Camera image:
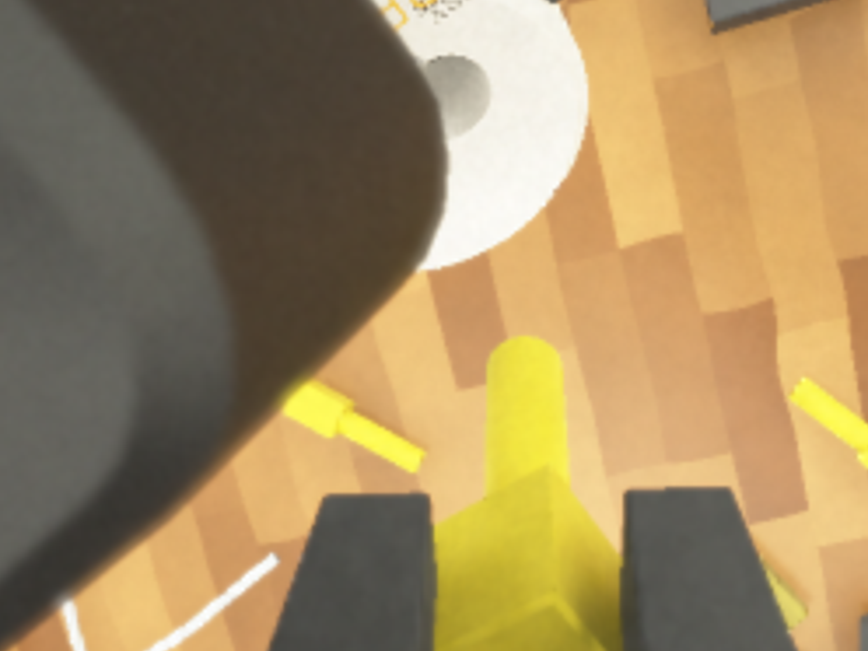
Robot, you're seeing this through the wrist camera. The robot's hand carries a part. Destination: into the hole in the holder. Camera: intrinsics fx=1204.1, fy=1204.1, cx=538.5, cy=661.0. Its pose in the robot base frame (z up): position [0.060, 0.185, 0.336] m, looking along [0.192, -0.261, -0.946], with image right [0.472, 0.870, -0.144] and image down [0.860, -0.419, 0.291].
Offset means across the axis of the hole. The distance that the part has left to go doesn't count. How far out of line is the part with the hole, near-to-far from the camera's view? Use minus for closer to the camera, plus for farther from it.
+5.8 mm

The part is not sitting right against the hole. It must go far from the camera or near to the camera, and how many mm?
Near to the camera, by 5.8 mm.

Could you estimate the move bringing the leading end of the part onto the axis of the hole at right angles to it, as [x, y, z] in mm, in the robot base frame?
[-3.3, 3.0, 4.1]

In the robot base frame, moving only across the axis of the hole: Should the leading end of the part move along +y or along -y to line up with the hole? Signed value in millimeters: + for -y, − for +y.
-3.0

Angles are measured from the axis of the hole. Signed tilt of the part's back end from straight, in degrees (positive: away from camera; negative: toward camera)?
-23°

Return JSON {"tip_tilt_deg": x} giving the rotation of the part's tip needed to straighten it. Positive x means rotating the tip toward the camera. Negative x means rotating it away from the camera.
{"tip_tilt_deg": 23}

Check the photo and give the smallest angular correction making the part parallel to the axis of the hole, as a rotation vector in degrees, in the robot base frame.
[-3, 24, 4]

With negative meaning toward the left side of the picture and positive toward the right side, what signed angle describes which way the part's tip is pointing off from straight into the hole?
+9°

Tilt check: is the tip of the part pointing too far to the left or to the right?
right

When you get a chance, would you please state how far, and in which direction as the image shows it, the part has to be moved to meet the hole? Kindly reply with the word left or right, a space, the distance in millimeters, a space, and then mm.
right 1.8 mm
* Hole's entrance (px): [445, 99]
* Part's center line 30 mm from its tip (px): [529, 585]
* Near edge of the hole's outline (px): [430, 59]
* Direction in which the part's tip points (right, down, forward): [-0.02, -0.68, 0.73]
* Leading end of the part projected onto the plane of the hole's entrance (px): [445, 153]
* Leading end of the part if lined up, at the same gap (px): [529, 321]
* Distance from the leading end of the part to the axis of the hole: 6.1 mm
